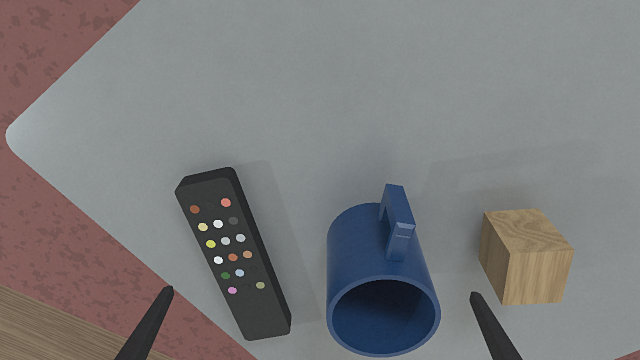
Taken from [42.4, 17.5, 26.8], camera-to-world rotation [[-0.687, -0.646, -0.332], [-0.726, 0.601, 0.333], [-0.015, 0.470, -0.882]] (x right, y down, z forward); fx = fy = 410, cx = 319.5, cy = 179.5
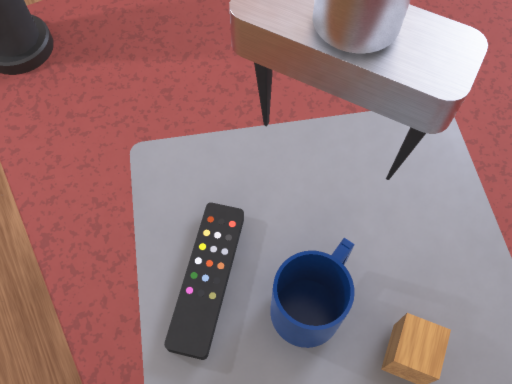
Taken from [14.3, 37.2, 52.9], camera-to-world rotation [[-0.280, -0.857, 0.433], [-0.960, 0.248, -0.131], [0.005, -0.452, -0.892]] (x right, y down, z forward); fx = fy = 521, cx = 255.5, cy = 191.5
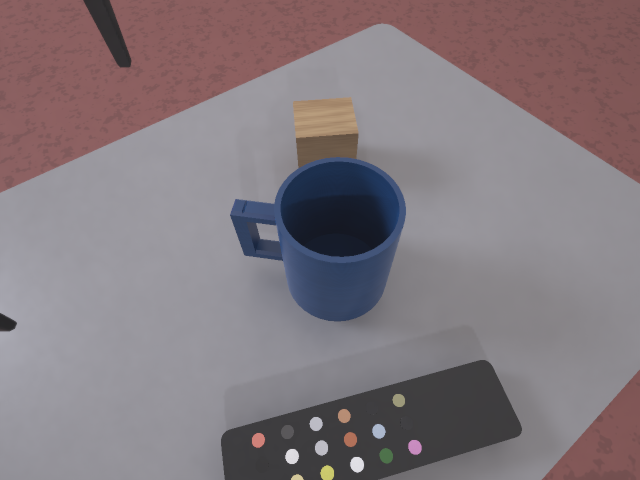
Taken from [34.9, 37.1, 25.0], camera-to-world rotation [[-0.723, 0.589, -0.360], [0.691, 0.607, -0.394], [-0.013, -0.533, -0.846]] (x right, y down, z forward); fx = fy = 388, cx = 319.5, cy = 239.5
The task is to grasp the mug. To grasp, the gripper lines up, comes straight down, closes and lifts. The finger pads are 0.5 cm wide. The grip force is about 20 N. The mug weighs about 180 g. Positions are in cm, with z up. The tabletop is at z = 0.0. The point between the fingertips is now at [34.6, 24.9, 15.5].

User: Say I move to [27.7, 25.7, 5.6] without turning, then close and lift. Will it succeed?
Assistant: Yes

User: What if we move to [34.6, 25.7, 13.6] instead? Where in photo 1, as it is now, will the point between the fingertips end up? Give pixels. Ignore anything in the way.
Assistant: [308, 270]

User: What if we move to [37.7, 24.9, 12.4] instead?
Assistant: [269, 197]

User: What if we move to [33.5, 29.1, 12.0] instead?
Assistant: [274, 298]

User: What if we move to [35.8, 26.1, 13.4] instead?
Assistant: [282, 256]

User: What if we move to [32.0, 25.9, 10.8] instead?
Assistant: [344, 264]

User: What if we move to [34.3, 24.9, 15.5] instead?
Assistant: [327, 298]

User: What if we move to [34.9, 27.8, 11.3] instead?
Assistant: [275, 258]
